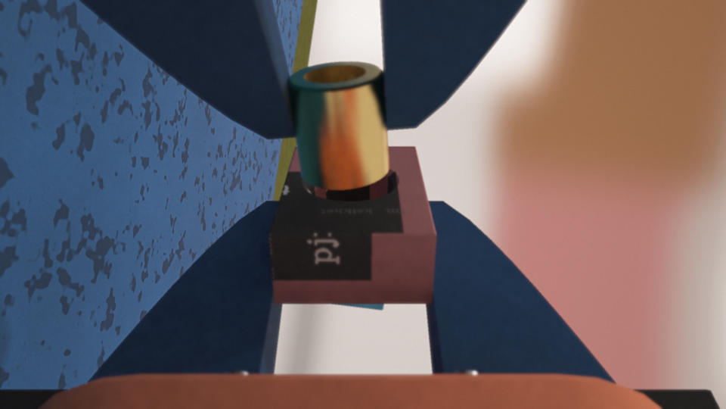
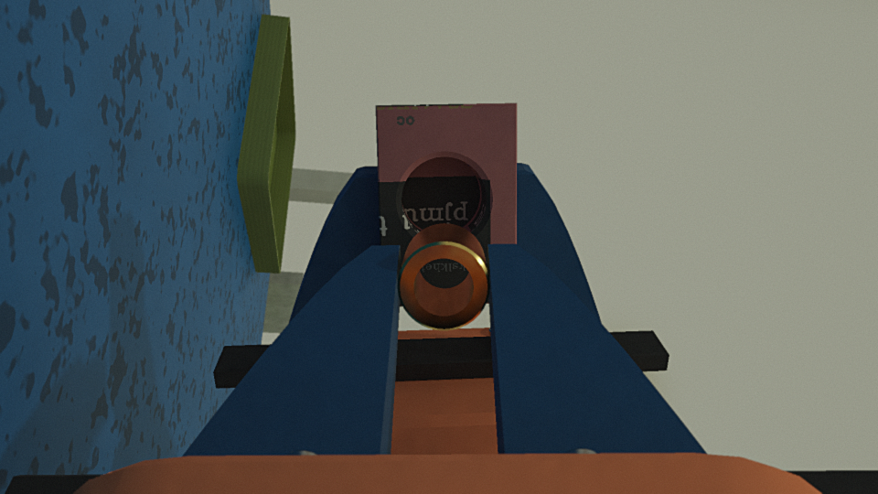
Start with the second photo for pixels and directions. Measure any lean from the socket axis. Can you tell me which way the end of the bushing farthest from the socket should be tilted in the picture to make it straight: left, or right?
Right

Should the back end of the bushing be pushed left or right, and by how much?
Right, 5°

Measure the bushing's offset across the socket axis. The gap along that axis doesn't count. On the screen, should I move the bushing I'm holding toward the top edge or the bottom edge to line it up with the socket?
top

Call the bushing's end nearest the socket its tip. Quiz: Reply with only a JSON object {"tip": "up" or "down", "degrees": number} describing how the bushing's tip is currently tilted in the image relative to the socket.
{"tip": "up", "degrees": 3}

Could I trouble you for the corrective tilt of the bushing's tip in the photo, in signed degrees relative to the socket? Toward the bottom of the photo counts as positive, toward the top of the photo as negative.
+3°
